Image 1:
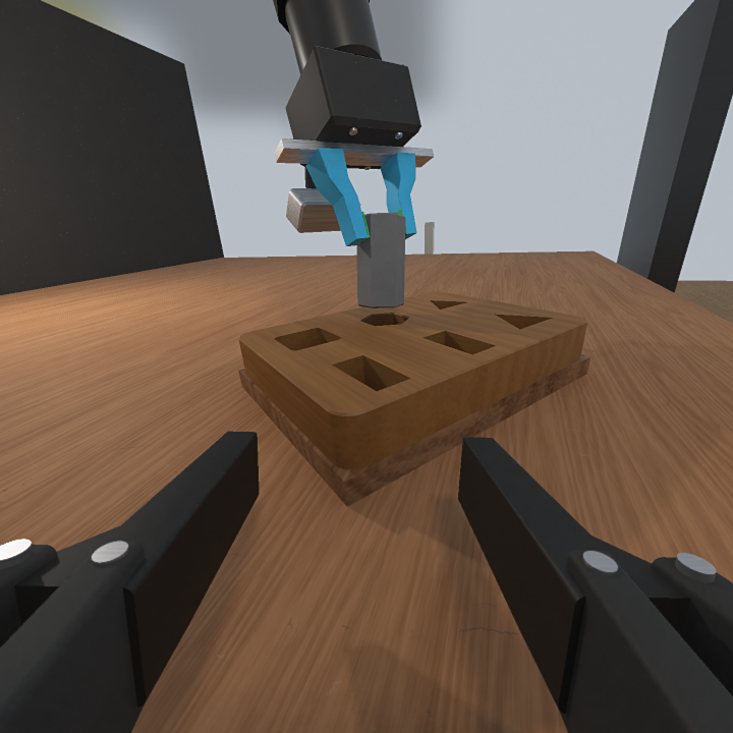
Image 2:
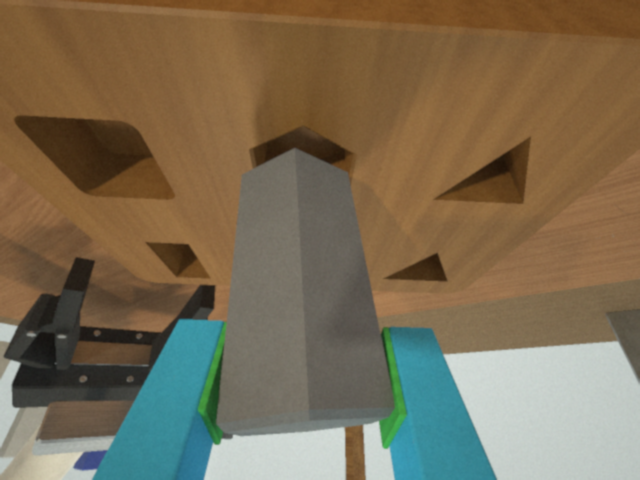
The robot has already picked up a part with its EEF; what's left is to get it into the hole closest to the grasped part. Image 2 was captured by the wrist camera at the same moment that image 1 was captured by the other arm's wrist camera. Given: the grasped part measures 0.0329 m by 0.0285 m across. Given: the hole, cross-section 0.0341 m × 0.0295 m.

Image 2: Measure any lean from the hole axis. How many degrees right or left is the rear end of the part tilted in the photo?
6° right.

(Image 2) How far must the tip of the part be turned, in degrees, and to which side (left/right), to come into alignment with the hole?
6 degrees, right

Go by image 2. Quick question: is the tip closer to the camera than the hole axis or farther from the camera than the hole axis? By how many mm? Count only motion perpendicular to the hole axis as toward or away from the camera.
2.0 mm closer

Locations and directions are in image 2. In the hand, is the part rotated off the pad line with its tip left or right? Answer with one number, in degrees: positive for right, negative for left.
-6

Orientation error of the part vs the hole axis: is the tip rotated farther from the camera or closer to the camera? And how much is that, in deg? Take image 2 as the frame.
5° farther
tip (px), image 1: x=381, y=305
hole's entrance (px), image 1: x=385, y=318
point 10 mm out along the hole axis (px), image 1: x=384, y=305
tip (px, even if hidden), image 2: x=296, y=192
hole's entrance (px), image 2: x=303, y=174
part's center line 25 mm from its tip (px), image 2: x=299, y=265
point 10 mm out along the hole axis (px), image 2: x=301, y=198
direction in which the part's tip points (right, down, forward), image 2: [-0.08, -0.81, 0.58]
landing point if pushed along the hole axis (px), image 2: x=297, y=168
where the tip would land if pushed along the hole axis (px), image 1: x=381, y=318

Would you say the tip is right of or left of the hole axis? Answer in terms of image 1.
left

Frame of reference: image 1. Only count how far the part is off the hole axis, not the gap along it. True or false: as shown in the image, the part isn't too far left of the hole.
False
